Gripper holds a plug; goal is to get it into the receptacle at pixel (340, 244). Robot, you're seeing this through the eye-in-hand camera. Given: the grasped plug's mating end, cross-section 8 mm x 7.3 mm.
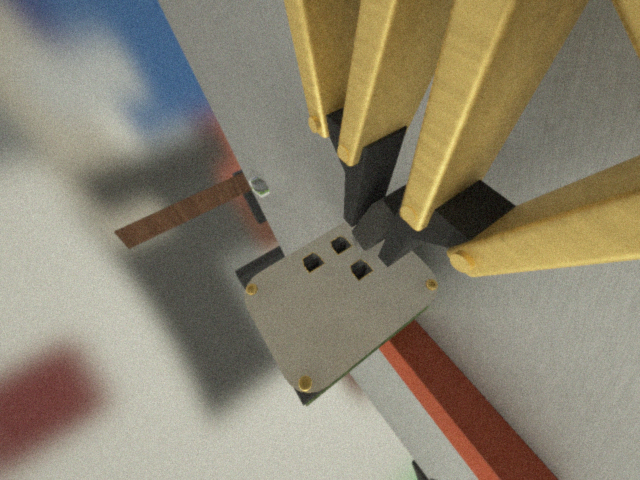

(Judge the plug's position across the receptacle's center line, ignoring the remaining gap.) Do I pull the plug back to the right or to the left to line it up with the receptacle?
left
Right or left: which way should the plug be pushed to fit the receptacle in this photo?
It should be pushed to the left.
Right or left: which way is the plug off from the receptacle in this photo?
It's off to the right.
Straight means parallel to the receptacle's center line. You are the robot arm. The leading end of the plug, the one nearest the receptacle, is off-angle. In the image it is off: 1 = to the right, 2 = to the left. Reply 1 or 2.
2
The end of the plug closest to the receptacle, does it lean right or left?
It leans left.
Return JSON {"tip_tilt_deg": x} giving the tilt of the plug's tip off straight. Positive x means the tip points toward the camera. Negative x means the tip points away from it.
{"tip_tilt_deg": -10}
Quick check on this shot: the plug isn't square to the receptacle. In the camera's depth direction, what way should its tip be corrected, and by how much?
Toward the camera, 10°
